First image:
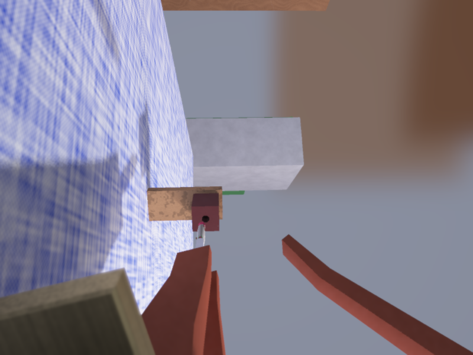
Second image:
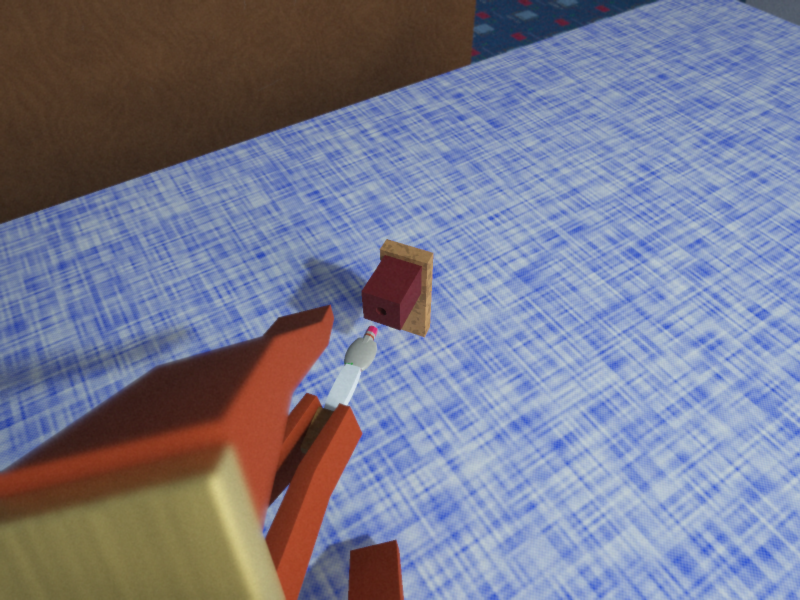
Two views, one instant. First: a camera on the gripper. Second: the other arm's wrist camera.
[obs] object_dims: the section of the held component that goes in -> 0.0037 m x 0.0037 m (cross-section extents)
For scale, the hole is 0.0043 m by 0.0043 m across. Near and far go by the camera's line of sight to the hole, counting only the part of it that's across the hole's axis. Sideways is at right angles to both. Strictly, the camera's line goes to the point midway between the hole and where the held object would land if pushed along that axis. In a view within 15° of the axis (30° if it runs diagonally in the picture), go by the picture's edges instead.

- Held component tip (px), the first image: (201, 224)
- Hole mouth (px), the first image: (205, 219)
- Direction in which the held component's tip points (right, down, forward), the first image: [-0.05, -0.37, 0.93]
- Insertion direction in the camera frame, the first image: [-0.05, -0.31, 0.95]
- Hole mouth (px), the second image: (381, 311)
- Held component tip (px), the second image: (373, 328)
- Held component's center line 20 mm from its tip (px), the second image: (352, 370)
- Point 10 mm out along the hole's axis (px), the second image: (369, 330)
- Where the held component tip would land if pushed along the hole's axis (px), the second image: (381, 314)
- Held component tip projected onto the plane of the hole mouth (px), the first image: (202, 219)
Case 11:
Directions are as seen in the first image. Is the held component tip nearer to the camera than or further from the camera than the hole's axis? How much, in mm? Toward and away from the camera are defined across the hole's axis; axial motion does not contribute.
0 mm
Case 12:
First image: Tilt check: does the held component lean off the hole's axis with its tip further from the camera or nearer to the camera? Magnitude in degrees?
3.8 degrees nearer
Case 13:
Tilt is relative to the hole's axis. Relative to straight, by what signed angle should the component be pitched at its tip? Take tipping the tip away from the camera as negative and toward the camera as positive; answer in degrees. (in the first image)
-3.8°
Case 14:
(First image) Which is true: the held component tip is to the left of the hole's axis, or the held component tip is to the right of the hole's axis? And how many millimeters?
2 mm left
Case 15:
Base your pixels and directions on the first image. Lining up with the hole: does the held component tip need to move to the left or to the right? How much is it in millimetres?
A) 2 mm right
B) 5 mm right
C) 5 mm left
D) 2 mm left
A
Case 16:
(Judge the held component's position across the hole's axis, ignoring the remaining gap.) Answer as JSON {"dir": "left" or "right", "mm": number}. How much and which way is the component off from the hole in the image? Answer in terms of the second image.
{"dir": "right", "mm": 1}
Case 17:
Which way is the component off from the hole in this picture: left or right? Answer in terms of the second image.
right
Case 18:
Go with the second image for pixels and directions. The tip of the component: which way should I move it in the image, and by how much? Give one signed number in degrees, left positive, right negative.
-3.6°
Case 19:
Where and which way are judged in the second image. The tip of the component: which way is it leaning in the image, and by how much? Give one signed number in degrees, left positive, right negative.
3.6°
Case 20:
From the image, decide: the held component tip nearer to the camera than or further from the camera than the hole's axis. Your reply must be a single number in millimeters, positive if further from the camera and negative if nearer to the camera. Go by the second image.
2
